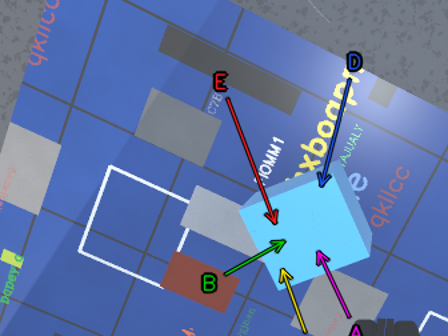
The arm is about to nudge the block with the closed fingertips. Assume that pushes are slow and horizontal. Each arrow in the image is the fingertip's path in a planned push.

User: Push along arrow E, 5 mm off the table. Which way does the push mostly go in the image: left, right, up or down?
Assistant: down

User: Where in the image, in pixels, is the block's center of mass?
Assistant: [310, 223]

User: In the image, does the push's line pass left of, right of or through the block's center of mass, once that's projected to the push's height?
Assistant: Left of it

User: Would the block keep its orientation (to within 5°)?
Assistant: No.
